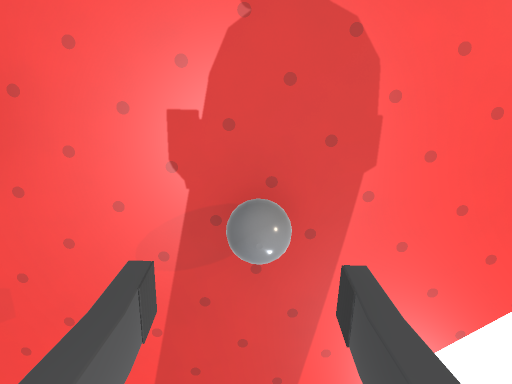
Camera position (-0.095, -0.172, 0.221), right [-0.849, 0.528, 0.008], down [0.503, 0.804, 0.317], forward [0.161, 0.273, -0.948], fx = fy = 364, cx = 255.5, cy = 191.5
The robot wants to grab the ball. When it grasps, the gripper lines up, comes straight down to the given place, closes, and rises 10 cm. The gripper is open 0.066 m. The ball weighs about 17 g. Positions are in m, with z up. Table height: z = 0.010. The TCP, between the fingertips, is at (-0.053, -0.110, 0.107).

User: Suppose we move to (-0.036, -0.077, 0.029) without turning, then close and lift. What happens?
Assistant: A finger catches its edge, and pushes it aside.

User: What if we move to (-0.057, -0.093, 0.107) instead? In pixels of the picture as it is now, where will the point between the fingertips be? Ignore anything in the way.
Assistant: (280, 315)

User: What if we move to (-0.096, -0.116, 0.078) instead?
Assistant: (326, 190)

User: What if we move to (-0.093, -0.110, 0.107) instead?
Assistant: (345, 233)

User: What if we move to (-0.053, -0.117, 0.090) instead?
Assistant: (238, 251)

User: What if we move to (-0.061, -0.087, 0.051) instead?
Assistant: (284, 251)

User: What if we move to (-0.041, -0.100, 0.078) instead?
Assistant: (237, 279)

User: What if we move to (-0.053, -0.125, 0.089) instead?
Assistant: (227, 233)
